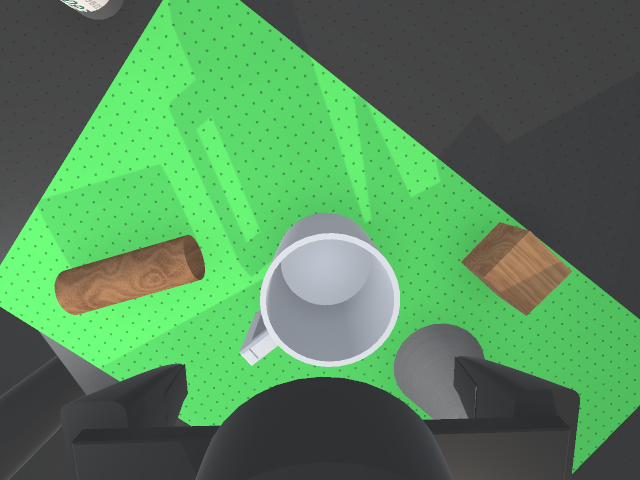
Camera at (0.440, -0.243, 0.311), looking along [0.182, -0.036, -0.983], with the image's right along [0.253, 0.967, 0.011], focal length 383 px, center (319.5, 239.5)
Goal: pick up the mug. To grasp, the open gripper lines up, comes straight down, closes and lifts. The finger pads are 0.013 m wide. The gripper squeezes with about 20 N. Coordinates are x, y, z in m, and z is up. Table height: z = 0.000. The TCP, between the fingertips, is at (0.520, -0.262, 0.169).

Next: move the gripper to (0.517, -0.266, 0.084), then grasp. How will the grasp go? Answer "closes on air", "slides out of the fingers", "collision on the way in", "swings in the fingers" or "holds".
holds

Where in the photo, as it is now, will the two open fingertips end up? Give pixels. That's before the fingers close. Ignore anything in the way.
(224, 302) and (398, 297)

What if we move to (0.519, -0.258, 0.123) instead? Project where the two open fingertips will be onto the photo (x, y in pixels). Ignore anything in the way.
(223, 326) and (430, 321)

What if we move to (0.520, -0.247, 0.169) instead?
(221, 370) and (489, 362)

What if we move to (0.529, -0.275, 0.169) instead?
(163, 406) and (427, 398)

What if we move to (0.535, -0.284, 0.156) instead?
(159, 404) and (402, 397)
